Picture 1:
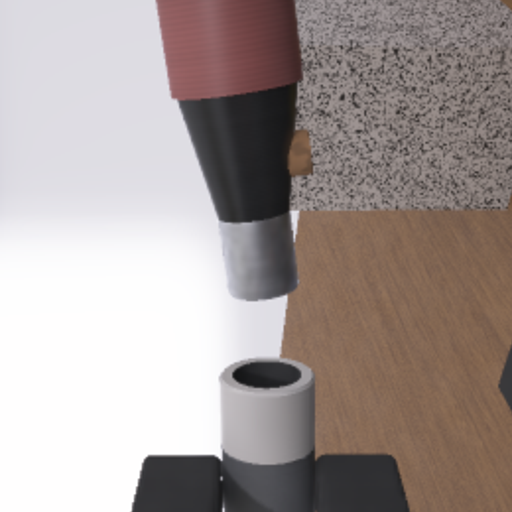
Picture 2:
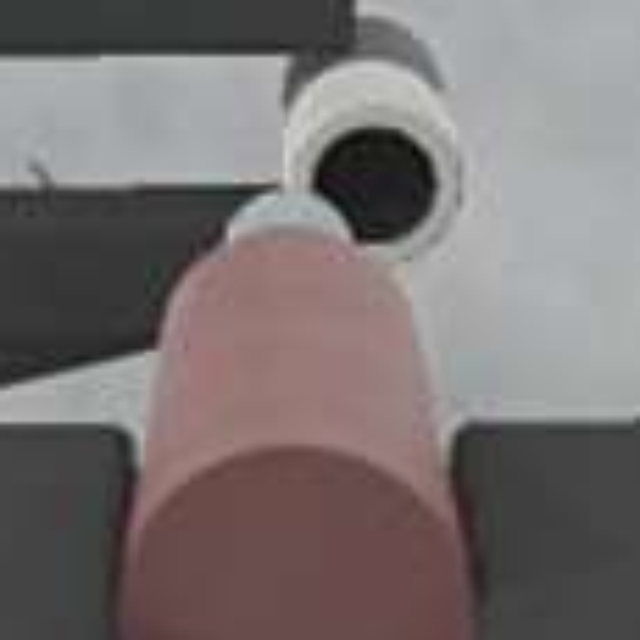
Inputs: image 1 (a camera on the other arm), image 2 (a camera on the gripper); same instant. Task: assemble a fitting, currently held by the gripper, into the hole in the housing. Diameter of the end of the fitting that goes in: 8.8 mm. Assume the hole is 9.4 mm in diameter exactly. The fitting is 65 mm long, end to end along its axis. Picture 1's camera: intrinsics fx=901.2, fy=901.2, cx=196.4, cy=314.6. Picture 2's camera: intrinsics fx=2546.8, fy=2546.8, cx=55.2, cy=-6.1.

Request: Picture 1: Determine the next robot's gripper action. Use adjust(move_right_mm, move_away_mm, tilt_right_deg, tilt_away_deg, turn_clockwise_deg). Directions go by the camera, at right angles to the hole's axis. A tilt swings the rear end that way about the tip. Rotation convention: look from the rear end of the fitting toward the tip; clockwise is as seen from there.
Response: adjust(0.2, 6.5, 6, 0, 0)
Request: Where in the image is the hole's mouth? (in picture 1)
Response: (266, 374)
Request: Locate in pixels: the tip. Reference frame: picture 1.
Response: (263, 289)
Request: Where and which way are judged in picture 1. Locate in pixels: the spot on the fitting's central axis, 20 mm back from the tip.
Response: (242, 127)
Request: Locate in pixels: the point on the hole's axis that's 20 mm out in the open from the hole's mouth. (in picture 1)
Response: (264, 230)
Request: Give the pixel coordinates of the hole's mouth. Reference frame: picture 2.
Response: (374, 185)
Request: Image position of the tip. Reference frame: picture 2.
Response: (287, 251)
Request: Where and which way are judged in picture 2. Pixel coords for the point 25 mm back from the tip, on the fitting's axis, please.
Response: (290, 355)
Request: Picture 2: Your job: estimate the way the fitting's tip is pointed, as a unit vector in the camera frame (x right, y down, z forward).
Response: [0.08, -0.14, 0.99]
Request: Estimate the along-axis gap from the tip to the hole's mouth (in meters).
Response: 0.0142 m
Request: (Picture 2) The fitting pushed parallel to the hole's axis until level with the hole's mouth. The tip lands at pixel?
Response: (285, 184)
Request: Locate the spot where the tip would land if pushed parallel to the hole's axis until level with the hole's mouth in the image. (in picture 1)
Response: (265, 394)
